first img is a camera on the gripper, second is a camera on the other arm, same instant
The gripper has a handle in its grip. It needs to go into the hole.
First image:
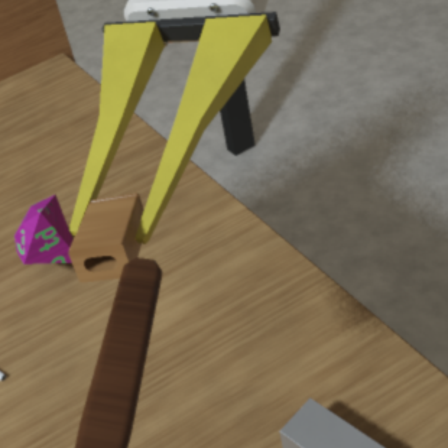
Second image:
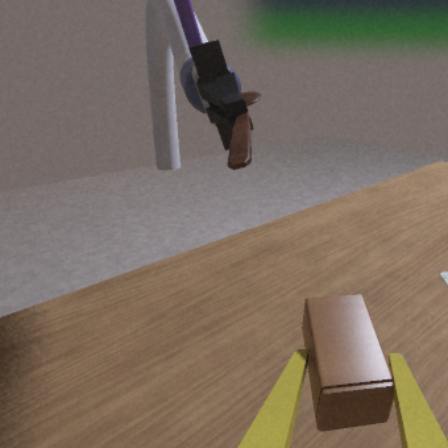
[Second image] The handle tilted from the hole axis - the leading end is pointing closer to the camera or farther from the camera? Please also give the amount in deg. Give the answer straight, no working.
1° closer

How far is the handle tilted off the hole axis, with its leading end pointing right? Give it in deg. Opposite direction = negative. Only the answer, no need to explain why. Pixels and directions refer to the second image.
0

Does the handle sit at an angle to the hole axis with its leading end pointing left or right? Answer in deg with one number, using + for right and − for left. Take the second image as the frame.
0

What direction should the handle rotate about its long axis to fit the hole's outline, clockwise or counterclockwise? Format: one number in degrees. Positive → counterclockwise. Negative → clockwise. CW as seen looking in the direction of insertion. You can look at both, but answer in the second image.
18

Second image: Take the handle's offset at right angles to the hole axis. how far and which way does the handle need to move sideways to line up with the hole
31.1 mm right

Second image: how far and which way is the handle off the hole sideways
31.1 mm left

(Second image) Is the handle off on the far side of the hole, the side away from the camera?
No

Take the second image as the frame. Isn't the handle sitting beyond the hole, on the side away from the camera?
No
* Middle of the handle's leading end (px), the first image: (144, 261)
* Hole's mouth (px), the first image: (100, 263)
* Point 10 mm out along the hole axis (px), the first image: (94, 279)
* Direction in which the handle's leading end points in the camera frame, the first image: [0.22, -0.49, 0.84]
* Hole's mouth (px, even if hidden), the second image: (332, 312)
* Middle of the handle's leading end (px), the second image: (239, 166)
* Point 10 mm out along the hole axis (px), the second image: (328, 294)
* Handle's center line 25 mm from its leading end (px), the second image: (240, 147)
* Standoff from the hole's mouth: 55.2 mm
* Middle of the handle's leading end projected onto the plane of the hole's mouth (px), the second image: (233, 234)
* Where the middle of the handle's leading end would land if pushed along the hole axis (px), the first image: (169, 168)

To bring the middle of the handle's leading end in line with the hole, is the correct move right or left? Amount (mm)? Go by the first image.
13.7 mm left
